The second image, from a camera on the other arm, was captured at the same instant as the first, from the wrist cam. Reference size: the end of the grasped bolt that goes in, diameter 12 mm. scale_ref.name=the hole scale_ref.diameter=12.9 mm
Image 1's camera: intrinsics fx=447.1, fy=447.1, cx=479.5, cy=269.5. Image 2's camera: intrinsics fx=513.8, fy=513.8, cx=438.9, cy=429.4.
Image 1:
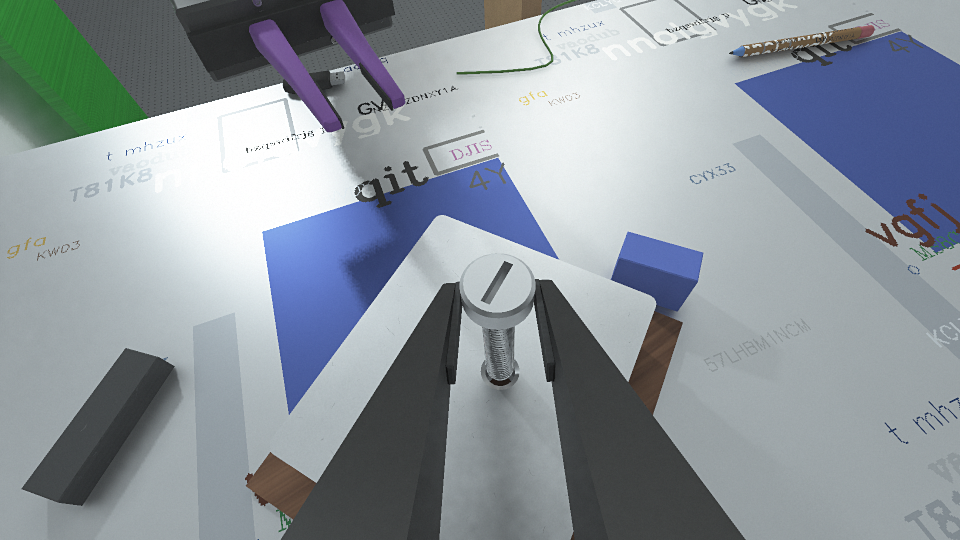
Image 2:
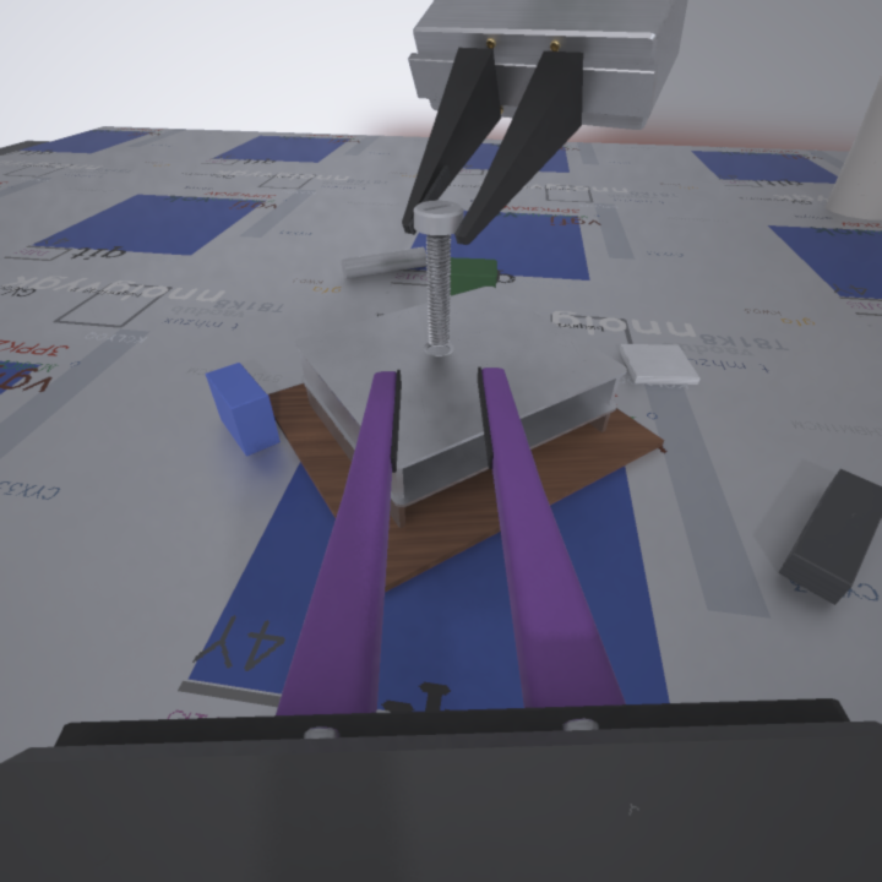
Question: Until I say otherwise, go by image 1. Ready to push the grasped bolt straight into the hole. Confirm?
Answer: Yes. It's lined up and straight, so guide it straight in.

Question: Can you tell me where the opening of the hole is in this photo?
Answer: (500, 370)

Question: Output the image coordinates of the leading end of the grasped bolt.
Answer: (499, 367)

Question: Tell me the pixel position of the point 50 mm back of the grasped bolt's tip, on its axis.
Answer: (498, 313)

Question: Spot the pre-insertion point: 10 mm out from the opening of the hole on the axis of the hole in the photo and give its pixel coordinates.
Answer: (499, 362)

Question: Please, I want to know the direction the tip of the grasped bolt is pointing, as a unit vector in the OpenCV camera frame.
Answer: [0.05, 0.55, 0.84]

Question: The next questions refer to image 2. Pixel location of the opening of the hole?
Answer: (438, 348)

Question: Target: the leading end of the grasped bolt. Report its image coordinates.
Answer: (438, 342)

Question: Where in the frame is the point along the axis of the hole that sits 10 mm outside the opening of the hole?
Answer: (438, 331)

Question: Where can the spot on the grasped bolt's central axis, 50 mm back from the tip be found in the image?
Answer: (438, 250)

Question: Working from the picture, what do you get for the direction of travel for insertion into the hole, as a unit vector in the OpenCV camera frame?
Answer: [0.00, 0.77, 0.64]

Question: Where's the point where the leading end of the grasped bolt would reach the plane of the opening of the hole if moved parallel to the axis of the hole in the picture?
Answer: (438, 348)

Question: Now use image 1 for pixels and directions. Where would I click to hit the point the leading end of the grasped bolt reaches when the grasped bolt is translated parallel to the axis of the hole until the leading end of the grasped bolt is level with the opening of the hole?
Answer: (500, 370)

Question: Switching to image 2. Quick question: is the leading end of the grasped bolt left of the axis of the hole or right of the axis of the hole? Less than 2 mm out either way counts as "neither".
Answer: neither
